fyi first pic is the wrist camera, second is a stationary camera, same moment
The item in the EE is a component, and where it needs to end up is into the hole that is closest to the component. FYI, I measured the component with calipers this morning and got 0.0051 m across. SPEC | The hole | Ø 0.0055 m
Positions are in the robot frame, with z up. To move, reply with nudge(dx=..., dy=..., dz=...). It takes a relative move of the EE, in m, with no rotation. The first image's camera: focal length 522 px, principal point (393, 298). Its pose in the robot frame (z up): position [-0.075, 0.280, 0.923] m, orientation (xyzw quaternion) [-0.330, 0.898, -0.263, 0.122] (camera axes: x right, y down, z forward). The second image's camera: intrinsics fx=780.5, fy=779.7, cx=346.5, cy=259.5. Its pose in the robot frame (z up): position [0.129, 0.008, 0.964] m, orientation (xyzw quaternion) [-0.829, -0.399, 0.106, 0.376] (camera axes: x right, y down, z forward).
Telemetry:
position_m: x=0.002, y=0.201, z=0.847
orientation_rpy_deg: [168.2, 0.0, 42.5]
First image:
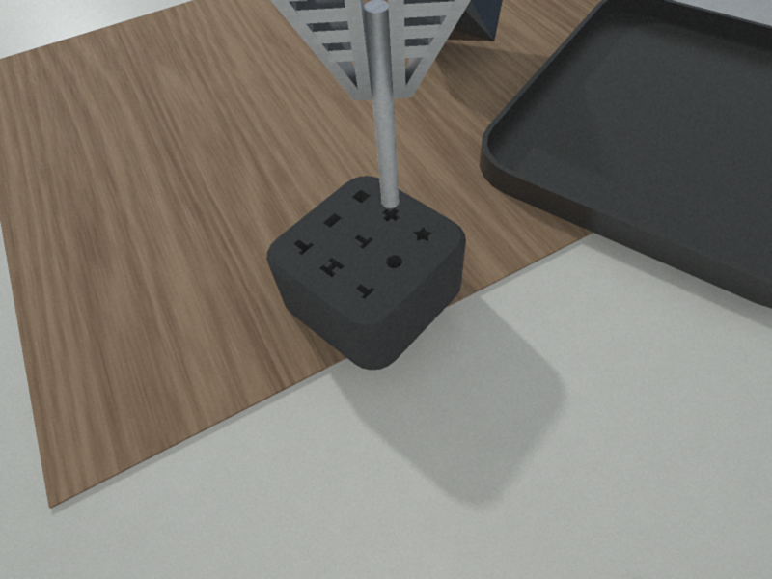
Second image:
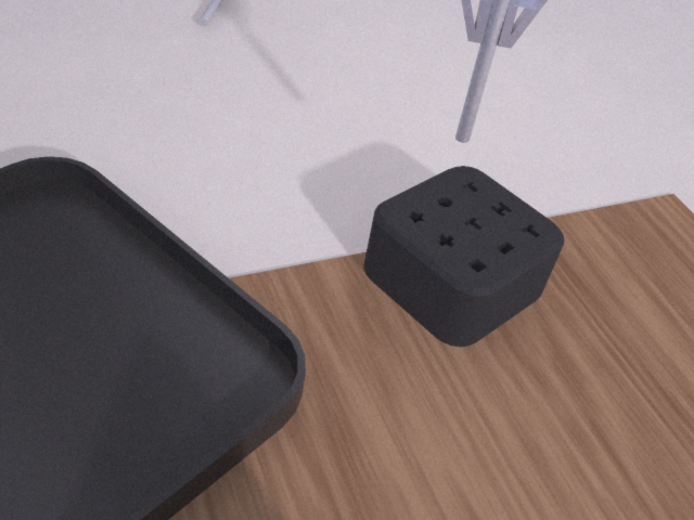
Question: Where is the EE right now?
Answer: x=0.002, y=0.201, z=0.847

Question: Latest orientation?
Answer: [168.2, 0.0, 42.5]

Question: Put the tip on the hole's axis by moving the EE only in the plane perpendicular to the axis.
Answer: nudge(dx=0.000, dy=0.000, dz=0.000)
